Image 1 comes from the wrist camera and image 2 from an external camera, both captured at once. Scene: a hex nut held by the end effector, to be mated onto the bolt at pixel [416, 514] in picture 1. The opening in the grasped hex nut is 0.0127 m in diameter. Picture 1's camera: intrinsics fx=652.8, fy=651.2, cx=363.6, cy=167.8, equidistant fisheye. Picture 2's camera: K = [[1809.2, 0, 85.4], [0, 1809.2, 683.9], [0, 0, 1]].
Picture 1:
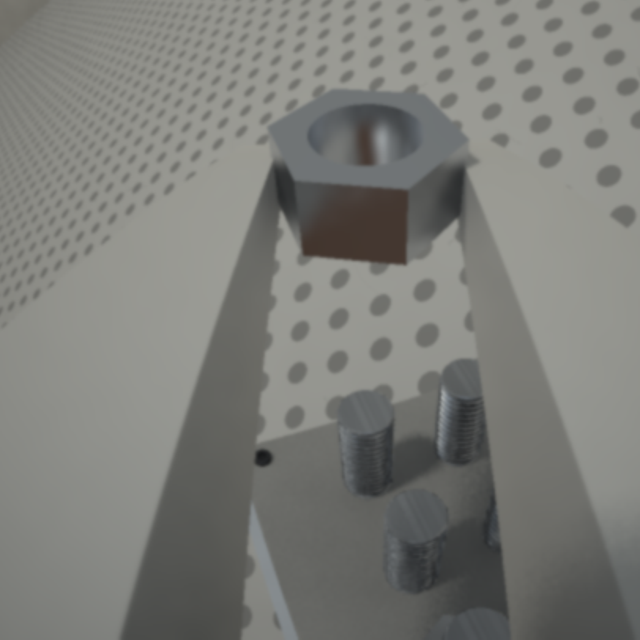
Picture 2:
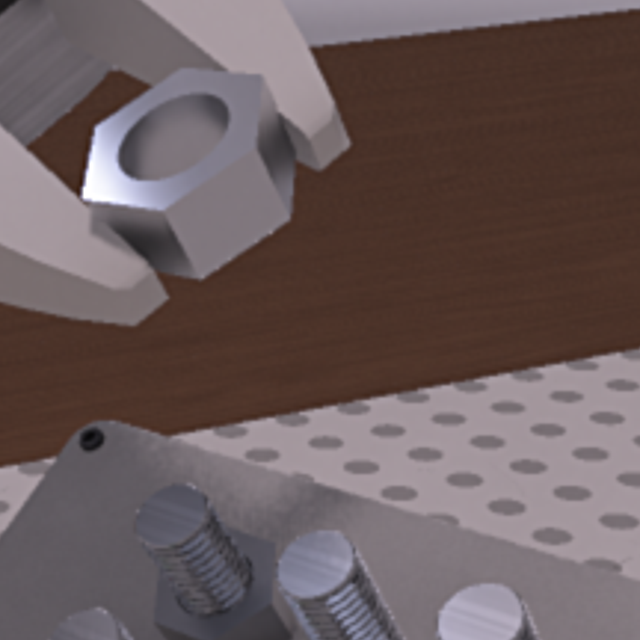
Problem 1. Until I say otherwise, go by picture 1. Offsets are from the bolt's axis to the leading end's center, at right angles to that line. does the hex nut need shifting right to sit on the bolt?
yes
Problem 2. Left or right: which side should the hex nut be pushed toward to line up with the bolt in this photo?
right
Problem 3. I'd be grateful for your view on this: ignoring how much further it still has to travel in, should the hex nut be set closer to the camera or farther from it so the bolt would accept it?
closer
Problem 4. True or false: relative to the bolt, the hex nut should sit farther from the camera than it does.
False
